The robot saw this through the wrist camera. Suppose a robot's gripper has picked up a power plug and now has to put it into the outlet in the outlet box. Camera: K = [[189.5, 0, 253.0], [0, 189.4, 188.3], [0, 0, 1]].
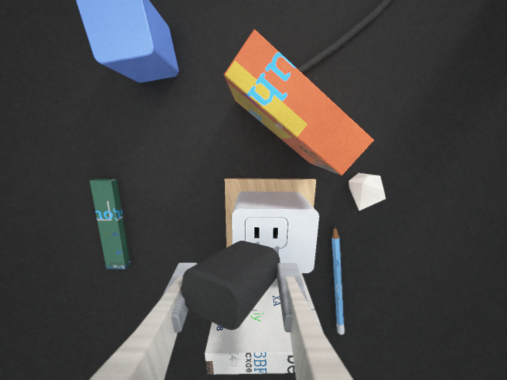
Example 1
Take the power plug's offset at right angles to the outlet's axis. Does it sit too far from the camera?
Yes.
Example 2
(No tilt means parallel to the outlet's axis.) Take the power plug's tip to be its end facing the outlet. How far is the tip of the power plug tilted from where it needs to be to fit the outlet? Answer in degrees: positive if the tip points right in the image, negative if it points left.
+25.9°
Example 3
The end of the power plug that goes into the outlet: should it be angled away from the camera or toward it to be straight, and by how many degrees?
Toward the camera, 15.0°
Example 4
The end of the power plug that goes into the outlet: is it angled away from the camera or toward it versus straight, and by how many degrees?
Away from the camera, 15.0°
